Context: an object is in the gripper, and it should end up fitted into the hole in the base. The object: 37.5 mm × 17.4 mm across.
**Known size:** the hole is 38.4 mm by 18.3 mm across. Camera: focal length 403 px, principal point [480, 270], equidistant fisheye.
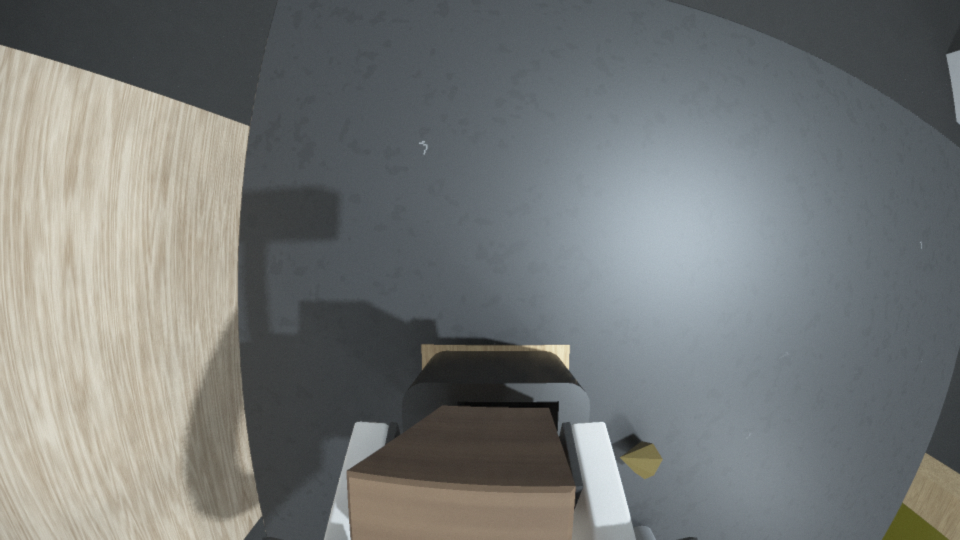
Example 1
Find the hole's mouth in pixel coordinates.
[506, 424]
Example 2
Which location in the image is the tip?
[494, 430]
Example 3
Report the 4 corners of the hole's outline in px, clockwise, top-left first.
[454, 401], [559, 401], [556, 445], [455, 446]
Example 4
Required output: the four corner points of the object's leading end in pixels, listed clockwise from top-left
[444, 407], [546, 409], [545, 452], [444, 449]
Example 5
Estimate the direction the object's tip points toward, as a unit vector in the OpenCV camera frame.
[0.11, 0.18, 0.98]
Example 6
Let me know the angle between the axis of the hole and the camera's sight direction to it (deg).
22°
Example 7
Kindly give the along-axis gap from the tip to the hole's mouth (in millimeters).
8 mm
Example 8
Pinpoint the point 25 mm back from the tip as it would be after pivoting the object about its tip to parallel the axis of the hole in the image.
[494, 462]
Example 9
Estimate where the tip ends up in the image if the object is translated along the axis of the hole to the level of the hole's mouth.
[494, 423]
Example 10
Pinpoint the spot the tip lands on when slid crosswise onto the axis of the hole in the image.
[507, 432]
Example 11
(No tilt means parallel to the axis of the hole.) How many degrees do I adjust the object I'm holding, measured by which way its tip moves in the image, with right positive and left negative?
-4°
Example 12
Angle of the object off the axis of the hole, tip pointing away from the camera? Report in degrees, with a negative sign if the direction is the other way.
+10
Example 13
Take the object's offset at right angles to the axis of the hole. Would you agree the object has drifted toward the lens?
Yes
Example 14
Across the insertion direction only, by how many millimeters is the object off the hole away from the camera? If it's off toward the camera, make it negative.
-1 mm
